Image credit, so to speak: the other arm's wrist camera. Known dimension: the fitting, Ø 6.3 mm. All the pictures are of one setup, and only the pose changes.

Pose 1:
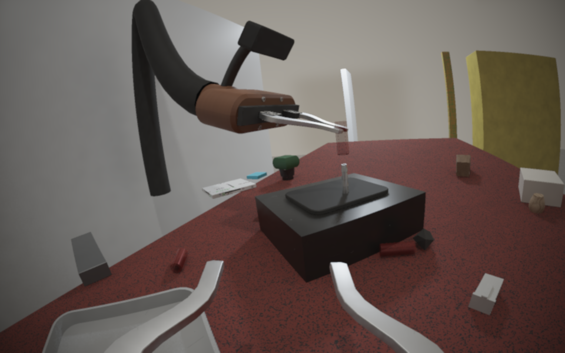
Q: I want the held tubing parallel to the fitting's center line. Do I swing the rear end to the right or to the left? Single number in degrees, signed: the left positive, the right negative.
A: 0
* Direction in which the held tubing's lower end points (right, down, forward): [0.11, 0.97, 0.20]

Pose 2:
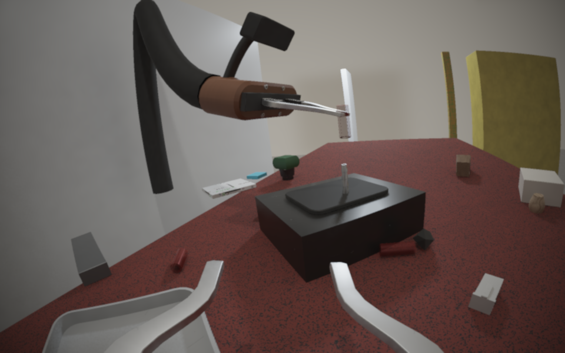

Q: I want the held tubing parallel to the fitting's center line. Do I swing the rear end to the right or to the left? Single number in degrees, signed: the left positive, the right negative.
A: 0
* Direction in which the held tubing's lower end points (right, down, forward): [0.14, 0.93, 0.33]

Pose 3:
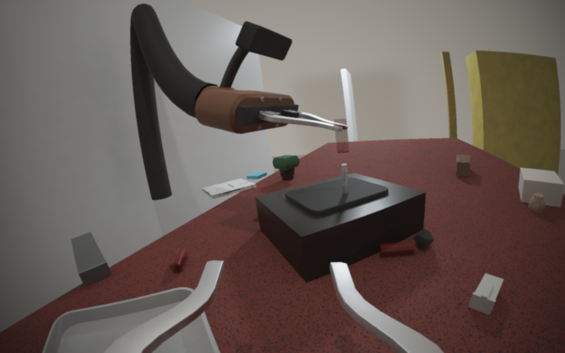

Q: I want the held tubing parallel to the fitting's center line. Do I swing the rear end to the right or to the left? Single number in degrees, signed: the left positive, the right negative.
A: 0
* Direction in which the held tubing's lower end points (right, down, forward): [0.12, 0.97, 0.22]

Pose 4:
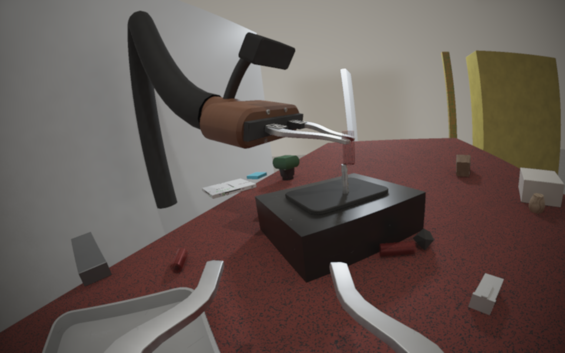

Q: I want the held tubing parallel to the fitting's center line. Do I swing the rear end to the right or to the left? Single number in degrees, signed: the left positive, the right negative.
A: 2
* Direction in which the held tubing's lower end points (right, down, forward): [0.08, 0.98, 0.21]
